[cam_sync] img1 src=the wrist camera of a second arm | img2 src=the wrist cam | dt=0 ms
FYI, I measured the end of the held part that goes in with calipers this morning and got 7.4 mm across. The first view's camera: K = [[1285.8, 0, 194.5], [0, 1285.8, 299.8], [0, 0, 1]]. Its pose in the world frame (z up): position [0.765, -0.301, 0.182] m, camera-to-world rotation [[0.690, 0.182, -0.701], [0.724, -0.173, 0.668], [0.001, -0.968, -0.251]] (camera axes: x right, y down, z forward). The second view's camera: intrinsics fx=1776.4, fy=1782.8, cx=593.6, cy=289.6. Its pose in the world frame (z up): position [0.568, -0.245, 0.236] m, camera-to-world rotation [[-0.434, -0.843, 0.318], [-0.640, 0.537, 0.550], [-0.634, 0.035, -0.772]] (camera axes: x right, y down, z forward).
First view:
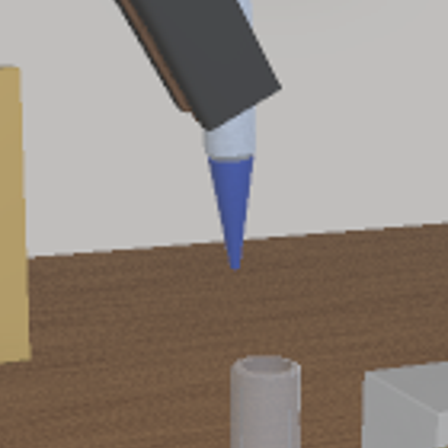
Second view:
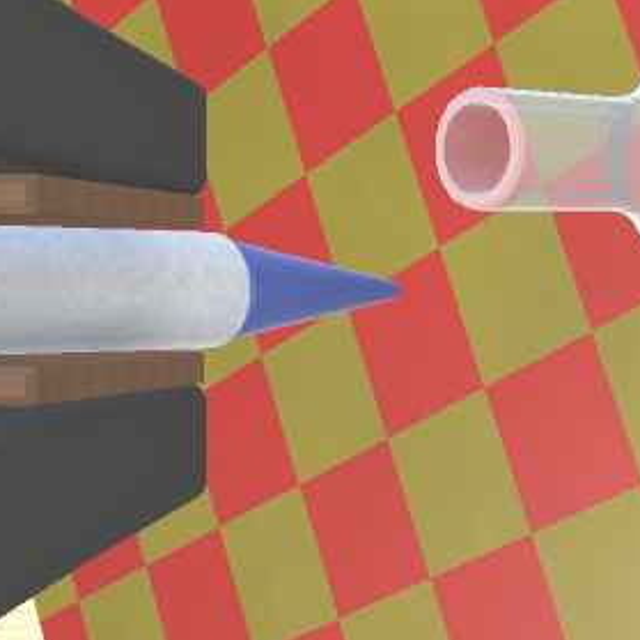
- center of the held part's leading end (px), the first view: (235, 268)
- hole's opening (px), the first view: (266, 365)
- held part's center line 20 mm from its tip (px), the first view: (230, 147)
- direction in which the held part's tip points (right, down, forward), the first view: [0.05, 0.95, 0.29]
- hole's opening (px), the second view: (476, 148)
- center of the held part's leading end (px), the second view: (392, 290)
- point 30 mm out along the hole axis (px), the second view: (200, 137)
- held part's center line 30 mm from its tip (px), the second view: (89, 290)
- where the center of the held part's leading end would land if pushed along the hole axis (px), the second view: (500, 284)
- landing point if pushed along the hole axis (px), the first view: (234, 345)
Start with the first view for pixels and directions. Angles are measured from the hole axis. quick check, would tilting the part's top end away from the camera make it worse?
no
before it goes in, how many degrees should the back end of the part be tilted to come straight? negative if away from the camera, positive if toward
-3°
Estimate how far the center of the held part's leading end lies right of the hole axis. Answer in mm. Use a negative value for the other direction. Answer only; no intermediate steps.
-5
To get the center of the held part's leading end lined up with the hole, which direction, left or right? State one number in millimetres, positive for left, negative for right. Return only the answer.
-5
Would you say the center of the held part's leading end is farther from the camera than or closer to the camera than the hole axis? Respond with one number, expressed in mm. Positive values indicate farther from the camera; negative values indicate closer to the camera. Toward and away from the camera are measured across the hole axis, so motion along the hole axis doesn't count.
11
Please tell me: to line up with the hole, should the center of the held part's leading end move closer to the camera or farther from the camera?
closer
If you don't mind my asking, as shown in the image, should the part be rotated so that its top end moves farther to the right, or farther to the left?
Its top end should move 3° farther to the right.
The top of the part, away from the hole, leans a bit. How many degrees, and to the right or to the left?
3° to the left
